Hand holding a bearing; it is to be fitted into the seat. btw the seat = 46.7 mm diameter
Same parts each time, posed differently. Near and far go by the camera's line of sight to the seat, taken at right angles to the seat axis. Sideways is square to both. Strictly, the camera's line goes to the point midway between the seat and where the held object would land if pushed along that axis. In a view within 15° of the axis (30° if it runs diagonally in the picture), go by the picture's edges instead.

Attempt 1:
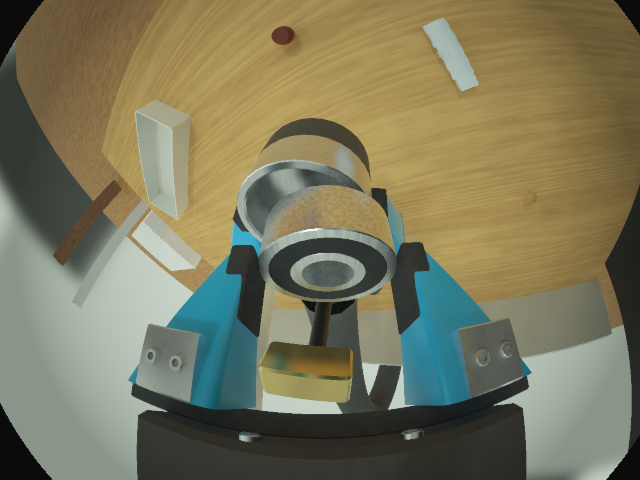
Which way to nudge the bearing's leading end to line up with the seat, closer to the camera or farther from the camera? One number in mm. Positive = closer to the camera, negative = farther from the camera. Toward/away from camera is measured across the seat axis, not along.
0
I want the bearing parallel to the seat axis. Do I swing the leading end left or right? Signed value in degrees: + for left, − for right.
-5.9

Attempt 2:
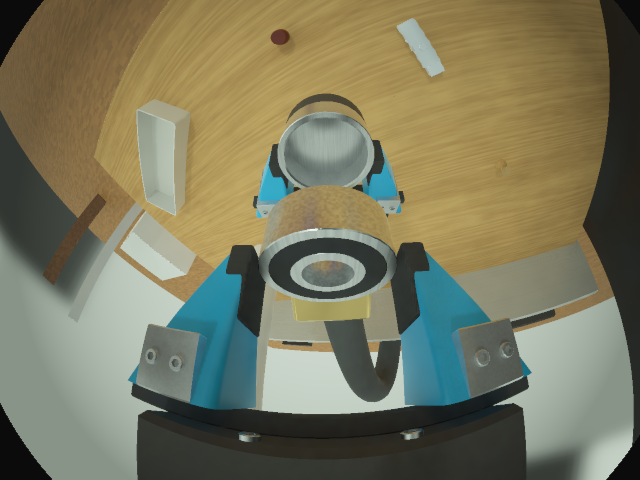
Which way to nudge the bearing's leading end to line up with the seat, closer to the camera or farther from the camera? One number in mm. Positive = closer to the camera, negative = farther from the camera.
0
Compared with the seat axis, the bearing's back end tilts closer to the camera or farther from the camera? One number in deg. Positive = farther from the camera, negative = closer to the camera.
0.0
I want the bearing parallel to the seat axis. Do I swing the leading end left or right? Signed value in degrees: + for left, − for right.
0.0

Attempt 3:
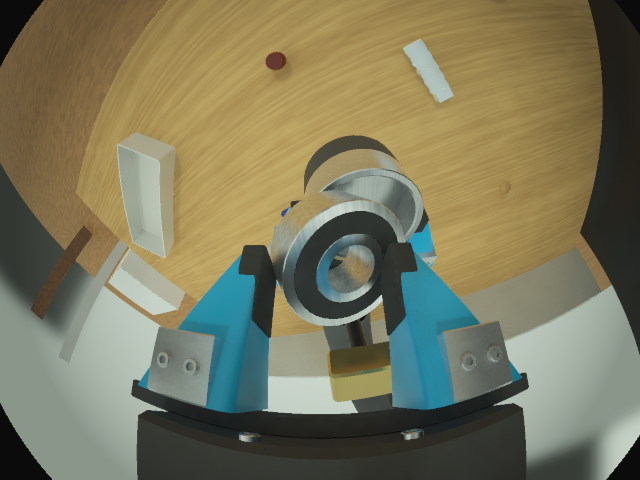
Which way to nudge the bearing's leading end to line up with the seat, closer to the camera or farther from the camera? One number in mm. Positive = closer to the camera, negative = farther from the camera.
-4
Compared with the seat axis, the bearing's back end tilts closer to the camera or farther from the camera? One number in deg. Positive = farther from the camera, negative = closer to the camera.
-18.3
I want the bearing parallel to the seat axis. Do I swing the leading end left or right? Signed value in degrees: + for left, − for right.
-23.7

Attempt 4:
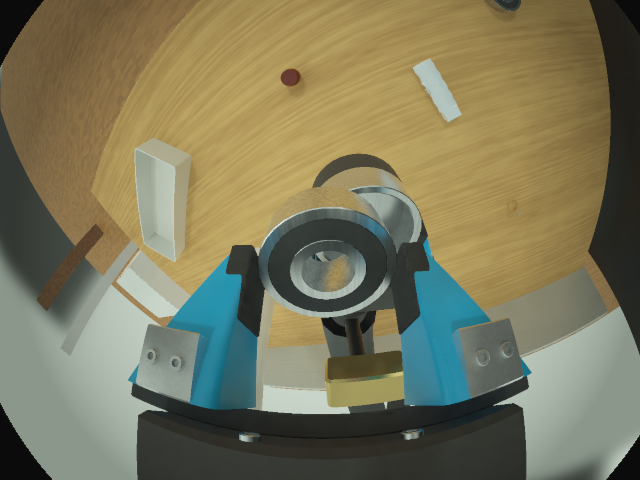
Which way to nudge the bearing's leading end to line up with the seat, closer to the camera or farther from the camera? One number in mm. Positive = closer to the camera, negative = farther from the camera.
-13
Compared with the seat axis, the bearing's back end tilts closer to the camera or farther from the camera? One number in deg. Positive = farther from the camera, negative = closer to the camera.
-9.8
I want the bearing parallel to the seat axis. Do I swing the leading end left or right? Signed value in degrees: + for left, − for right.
-3.1

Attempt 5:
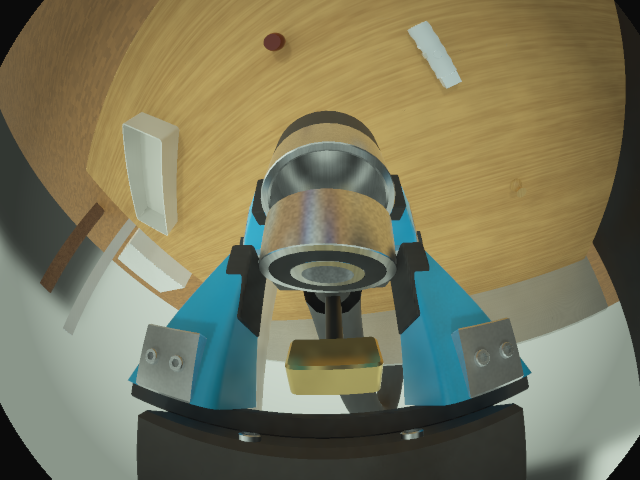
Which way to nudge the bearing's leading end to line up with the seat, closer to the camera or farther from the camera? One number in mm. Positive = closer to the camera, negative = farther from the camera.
2
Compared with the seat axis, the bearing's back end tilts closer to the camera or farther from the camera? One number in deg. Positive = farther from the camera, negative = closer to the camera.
13.3
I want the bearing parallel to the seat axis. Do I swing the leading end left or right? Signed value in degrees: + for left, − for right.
2.2

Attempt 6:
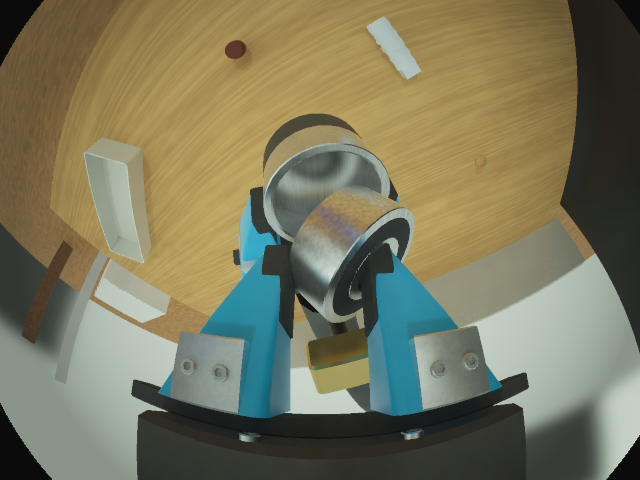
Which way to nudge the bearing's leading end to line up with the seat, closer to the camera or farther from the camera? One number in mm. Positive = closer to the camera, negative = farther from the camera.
4
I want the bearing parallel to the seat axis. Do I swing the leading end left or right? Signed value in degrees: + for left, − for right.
-29.2

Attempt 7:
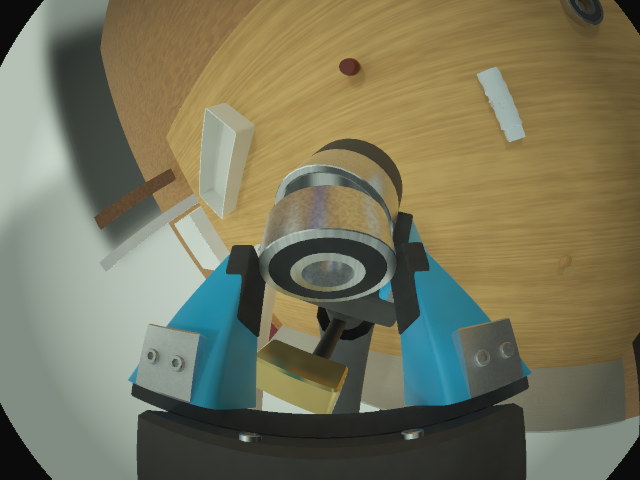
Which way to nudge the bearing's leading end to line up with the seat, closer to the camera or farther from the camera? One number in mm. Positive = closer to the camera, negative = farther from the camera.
-5
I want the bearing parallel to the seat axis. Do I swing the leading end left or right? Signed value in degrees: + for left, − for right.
-24.1

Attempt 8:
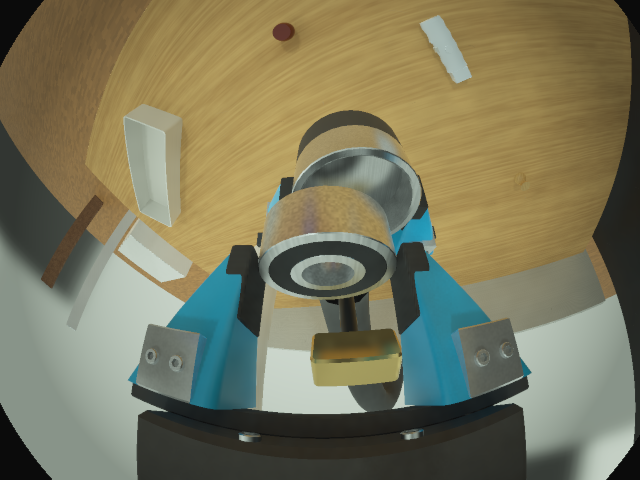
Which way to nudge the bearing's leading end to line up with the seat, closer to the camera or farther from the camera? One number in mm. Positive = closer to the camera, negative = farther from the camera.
0
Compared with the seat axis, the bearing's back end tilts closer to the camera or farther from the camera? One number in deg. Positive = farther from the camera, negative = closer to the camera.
2.1
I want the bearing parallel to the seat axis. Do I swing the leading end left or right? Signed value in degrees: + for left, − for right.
-0.7
